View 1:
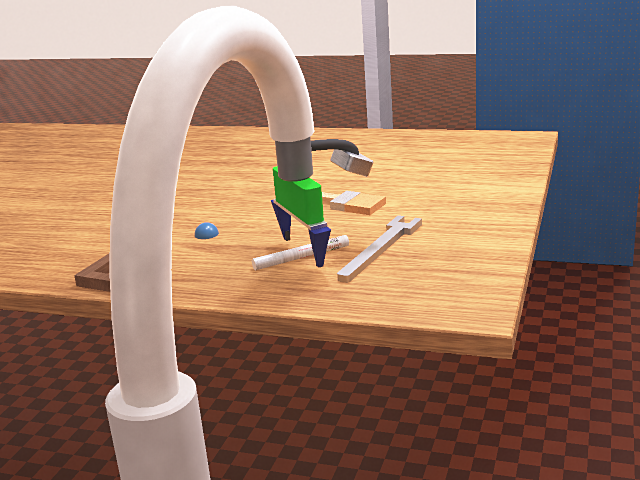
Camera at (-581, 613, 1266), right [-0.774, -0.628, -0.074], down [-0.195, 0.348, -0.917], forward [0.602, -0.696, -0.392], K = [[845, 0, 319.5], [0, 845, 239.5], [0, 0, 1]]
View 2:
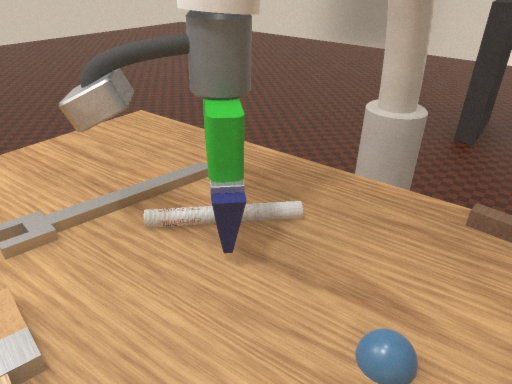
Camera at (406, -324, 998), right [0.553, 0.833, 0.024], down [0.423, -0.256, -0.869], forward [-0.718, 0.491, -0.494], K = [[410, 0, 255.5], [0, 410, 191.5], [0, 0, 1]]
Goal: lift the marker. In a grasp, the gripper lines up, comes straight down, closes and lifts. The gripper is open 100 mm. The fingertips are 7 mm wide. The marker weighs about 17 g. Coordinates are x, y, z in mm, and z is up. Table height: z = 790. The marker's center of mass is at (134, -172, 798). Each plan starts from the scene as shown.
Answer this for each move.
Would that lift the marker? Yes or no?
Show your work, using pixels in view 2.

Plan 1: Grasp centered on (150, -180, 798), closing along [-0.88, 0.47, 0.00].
Open fingertips: (224, 196) and (227, 263)
Their height above the table: 8 mm
Way in: clear.
The fingers overlap it by 9 mm from their tips.
Width at the pads: 15 mm
Once gripped, the pads press on it head-on.
Weight: about 17 g
Center of mass: (225, 214), 0 mm horizontally from the middle of where it's gripped
The pads can hold that.
Answer: Yes

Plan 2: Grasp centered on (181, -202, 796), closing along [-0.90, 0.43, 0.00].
Open fingertips: (217, 219) and (226, 300)
Their height above the table: 6 mm
Way in: a finger hits the marker at (219, 207).
Answer: No

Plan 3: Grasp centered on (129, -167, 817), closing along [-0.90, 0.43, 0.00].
Open fingertips: (222, 167) and (231, 224)
Their height above the table: 27 mm
Way in: clear.
Between the pads: nothing. They close 11 mm short of it.
Answer: No

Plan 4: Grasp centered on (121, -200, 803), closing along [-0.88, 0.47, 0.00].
Open fingertips: (192, 184) and (187, 245)
Their height above the table: 13 mm
Way in: clear.
The fingers overlap it by 3 mm from their tips.
They meet a corner or a slope.
That's too steep for friction to hold.
Answer: No

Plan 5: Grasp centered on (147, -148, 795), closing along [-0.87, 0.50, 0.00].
Open fingertips: (251, 189) and (259, 249)
Their height above the table: 5 mm
Way in: clear.
The fingers overlap it by 11 mm from their tips.
Width at the pads: 16 mm
Once gripped, the pads press on it head-on.
Weight: about 17 g
Center of mass: (225, 214), 29 mm horizontally from the middle of where it's gripped
The pads can hold that.
Answer: Yes

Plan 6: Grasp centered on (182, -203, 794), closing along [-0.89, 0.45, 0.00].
Open fingertips: (218, 222) and (223, 304)
Their height above the table: 4 mm
Way in: a finger hits the marker at (220, 207).
Answer: No

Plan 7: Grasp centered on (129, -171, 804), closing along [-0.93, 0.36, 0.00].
Open fingertips: (215, 180) and (232, 238)
Their height above the table: 14 mm
Way in: clear.
The fingers overlap it by 2 mm from their tips.
They meet a corner or a slope.
That's too steep for friction to hold.
Answer: No

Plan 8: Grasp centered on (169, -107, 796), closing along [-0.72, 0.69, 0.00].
Open fingertips: (300, 246) and (309, 188)
Their height above the table: 6 mm
Way in: clear.
The fingers overlap it by 9 mm from their tips.
They meet a corner or a slope.
That's too steep for friction to hold.
Answer: No
